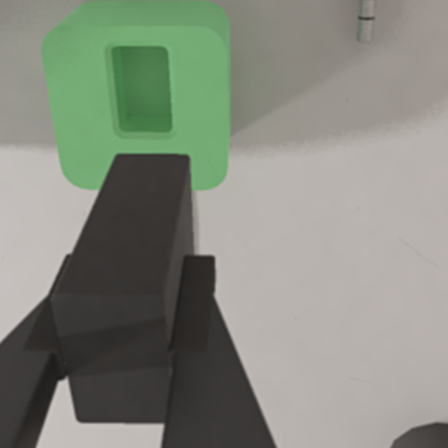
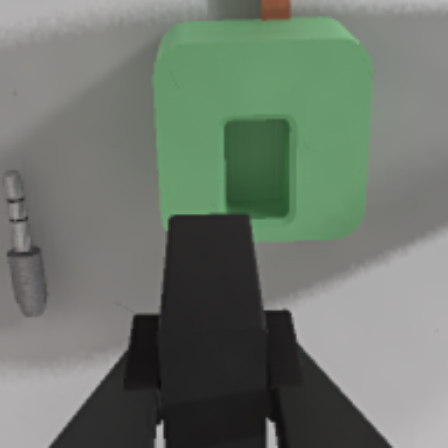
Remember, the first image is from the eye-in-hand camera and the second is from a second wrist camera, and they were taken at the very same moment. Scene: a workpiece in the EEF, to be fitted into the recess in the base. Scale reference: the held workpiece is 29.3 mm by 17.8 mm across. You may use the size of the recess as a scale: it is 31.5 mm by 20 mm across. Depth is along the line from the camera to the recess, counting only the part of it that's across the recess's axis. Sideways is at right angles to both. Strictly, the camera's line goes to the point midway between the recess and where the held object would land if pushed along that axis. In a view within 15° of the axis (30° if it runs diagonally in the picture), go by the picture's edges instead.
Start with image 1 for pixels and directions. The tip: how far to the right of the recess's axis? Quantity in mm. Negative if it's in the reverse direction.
14.8
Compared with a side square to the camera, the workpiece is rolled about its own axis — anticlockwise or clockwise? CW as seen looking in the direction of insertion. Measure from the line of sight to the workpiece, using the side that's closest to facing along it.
anticlockwise
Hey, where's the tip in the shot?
(156,209)
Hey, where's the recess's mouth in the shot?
(142,92)
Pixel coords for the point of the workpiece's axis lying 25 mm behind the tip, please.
(141,265)
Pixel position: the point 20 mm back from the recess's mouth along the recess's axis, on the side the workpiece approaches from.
(133,111)
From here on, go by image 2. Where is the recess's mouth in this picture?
(257,172)
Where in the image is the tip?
(211,276)
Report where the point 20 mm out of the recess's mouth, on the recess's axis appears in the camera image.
(261,192)
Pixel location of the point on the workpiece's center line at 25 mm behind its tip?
(212,326)
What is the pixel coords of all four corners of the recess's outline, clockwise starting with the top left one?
(223,122), (290,120), (289,220), (226,222)
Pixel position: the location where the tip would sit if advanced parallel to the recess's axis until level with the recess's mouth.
(207,168)
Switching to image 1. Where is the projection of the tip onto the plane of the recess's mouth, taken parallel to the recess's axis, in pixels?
(184,97)
